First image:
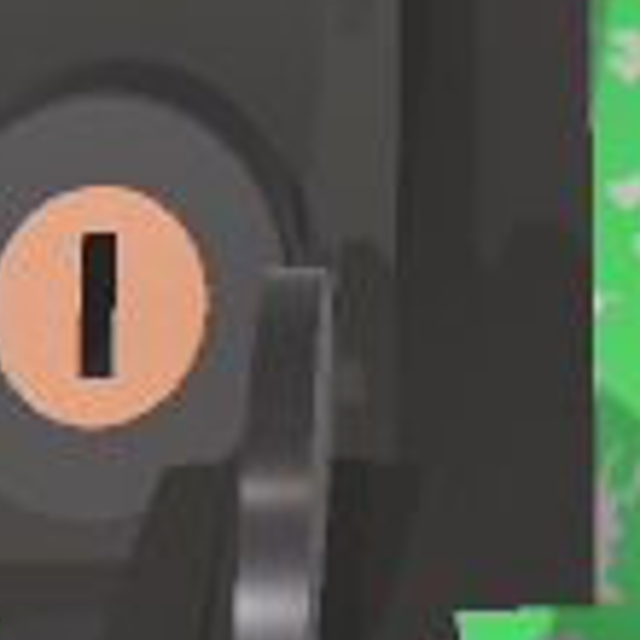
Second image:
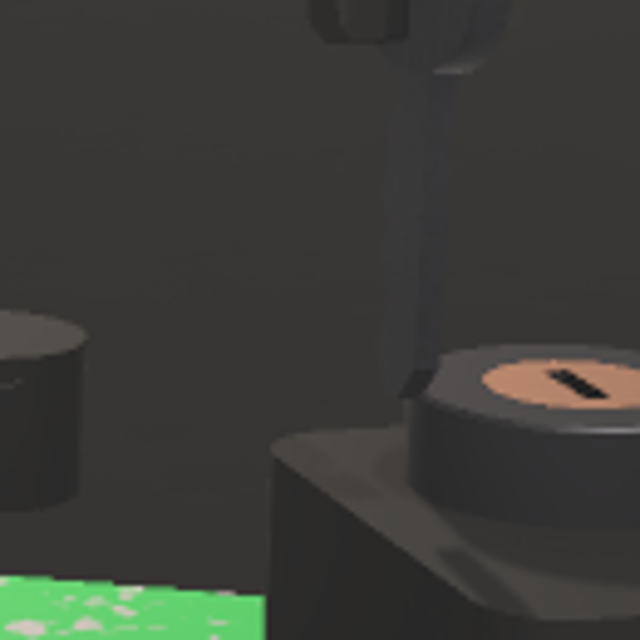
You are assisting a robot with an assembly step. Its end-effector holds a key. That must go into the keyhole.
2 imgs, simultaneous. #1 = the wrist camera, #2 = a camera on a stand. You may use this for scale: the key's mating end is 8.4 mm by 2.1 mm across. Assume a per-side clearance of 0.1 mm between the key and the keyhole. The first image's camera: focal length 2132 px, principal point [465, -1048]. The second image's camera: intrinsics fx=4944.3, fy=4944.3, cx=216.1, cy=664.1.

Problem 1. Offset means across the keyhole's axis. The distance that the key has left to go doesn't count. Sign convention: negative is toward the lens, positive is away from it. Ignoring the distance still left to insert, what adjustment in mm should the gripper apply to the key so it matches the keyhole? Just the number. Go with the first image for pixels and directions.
3.5
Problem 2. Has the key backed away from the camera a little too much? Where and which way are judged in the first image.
No
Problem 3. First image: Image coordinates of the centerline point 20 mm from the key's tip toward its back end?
[303, 436]
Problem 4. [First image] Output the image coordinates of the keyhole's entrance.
[97, 305]
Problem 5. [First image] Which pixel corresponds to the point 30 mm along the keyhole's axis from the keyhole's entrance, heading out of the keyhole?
[17, 529]
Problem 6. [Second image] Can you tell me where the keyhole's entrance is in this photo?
[576, 384]
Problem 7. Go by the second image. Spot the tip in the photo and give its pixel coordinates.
[403, 393]
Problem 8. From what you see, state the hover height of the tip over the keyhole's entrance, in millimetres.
0.1 mm
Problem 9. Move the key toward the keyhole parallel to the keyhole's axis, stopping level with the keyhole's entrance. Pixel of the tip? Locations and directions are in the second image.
[403, 395]
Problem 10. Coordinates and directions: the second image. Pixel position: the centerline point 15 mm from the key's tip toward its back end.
[413, 200]
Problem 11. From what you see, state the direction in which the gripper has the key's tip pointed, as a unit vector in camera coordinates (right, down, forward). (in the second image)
[-0.04, 0.95, 0.31]
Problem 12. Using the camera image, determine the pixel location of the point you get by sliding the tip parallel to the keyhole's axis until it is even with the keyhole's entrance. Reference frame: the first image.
[317, 298]
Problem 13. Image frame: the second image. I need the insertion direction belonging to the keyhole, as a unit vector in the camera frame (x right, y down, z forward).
[-0.04, 0.95, 0.31]
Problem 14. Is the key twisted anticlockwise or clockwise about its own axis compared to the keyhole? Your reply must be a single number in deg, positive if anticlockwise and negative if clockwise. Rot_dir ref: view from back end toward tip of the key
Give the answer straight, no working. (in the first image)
0
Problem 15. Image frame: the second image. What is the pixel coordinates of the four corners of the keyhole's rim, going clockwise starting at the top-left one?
[540, 371], [566, 370], [613, 397], [585, 399]
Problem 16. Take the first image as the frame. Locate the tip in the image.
[317, 299]
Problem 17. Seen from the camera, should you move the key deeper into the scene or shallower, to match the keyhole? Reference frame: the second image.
Deeper
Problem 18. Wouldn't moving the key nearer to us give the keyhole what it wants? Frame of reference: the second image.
No
